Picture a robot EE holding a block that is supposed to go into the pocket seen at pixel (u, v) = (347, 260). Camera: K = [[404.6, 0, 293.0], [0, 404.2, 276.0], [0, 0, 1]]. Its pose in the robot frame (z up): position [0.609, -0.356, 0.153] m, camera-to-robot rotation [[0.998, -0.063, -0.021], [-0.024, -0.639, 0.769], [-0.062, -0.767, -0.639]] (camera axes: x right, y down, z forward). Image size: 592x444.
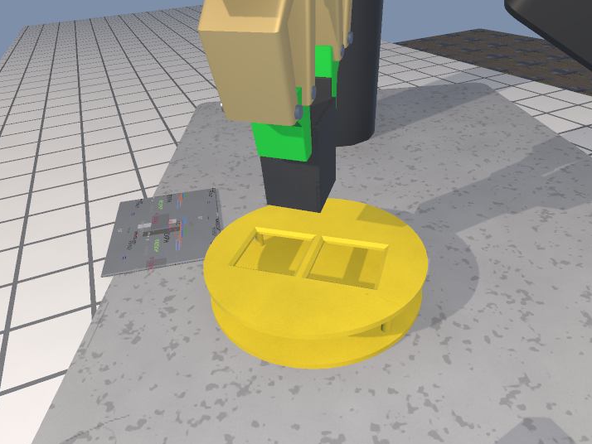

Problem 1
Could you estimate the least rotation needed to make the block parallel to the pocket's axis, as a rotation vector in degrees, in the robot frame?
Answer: [-8, 1, 0]

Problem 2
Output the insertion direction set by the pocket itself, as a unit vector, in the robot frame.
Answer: [0.00, 0.00, -1.00]

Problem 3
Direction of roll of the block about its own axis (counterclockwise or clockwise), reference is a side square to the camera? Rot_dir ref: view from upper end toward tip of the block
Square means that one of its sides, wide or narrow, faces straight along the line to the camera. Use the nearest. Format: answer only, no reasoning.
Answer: Clockwise

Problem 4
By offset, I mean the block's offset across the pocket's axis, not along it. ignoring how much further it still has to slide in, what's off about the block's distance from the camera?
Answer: it's too far

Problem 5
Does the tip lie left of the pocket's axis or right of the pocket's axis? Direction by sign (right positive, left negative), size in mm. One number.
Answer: -22

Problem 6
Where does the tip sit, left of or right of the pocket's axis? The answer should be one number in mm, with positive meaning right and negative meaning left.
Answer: -22

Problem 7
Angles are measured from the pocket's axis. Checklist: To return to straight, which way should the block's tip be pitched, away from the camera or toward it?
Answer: The tip should be pitched 8° toward the camera.

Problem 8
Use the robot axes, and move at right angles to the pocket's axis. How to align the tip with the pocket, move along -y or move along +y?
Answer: -y

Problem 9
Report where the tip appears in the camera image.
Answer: [302, 192]

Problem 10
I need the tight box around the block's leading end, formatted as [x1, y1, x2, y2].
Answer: [267, 173, 335, 213]

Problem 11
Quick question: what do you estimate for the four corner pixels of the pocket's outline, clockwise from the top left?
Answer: [323, 238], [385, 246], [374, 286], [306, 275]

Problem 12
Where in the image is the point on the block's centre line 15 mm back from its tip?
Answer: [300, 166]

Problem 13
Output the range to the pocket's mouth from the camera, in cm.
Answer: 21.1 cm

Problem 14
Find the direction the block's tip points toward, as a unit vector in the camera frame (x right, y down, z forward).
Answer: [0.07, 0.67, 0.74]

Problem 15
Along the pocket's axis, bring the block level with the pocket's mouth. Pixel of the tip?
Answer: [304, 243]
